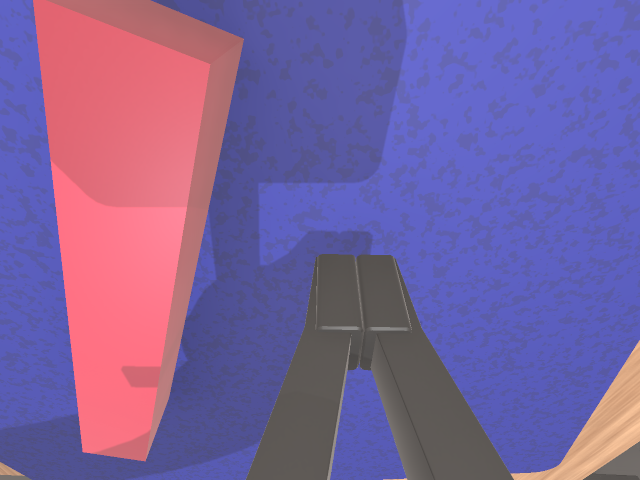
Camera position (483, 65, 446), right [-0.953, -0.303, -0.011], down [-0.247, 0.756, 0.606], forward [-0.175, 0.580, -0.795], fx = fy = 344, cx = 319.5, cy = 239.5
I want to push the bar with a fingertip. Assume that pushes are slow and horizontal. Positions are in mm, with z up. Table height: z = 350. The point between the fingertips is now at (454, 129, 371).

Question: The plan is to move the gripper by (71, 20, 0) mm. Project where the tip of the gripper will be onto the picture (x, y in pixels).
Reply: (101, 265)

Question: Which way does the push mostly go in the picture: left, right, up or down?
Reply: left

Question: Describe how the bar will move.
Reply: It slides, and turns counterclockwise by about 20° (seen from above).

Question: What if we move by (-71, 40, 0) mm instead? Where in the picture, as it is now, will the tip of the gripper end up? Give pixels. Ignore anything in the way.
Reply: (484, 385)
